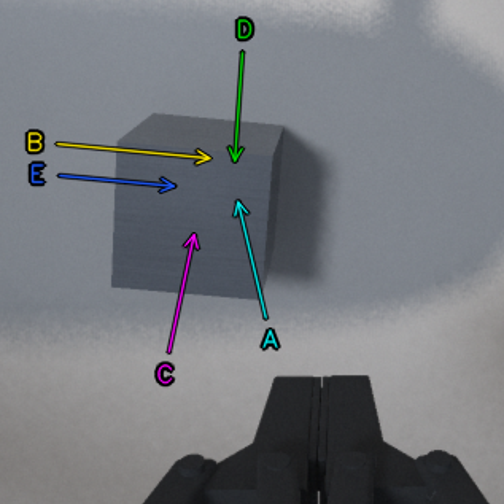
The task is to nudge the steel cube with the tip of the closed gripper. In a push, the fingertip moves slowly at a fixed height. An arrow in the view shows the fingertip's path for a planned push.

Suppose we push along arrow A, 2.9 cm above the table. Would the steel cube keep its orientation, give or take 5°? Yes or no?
No

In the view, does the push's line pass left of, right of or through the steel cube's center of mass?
Right of it

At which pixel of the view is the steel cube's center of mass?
(203, 200)

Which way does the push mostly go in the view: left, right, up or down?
up

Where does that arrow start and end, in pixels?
From (265, 318) to (238, 202)
